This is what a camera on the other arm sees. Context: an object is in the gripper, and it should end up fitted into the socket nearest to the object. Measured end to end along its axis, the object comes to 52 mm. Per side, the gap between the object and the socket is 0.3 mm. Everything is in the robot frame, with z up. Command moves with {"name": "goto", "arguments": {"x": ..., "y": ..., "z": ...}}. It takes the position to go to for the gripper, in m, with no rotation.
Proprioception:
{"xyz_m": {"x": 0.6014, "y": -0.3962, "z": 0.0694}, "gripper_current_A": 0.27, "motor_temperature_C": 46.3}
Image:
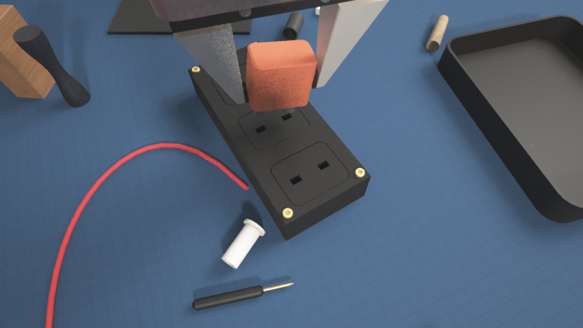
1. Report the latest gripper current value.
0.27 A
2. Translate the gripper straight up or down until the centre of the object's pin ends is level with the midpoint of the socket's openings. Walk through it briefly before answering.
Now at {"x": 0.6014, "y": -0.3962, "z": 0.0694}
Move by {"x": 0.0000, "y": 0.0000, "z": -0.0126}
x: 0.6014 + 0.0000 = 0.6014
y: -0.3962 + 0.0000 = -0.3962
z: 0.0694 - 0.0126 = 0.0568
=> {"name": "goto", "arguments": {"x": 0.6014, "y": -0.3962, "z": 0.0568}}
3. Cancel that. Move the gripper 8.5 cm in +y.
{"name": "goto", "arguments": {"x": 0.6014, "y": -0.3112, "z": 0.0694}}
